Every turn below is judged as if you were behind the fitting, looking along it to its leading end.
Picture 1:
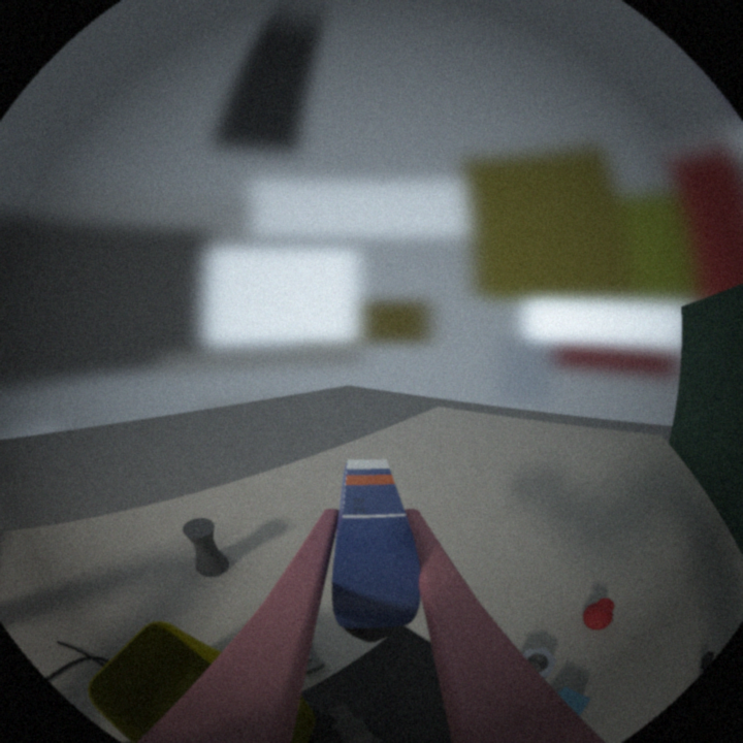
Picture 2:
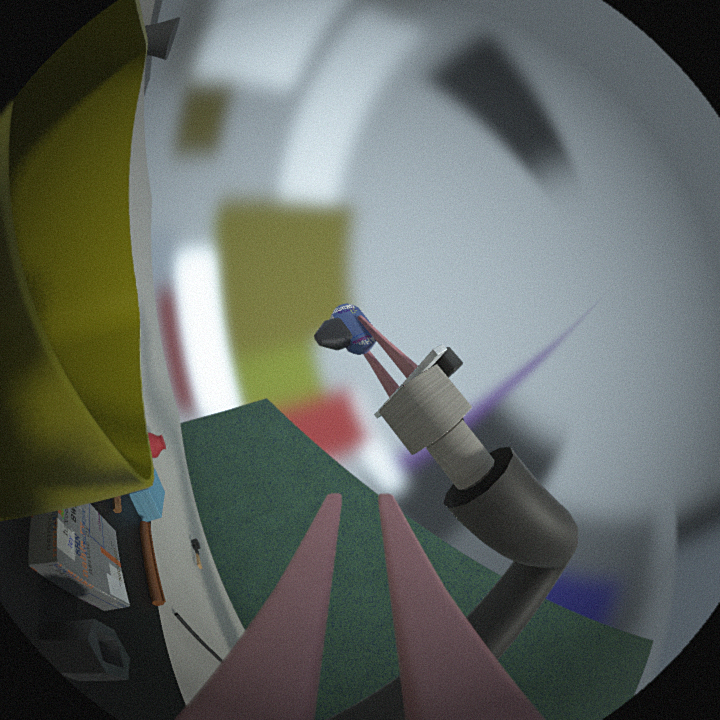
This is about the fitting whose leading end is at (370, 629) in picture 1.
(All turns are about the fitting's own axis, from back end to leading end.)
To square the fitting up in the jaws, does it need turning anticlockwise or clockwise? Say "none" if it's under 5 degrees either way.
none

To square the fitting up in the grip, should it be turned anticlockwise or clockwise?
clockwise
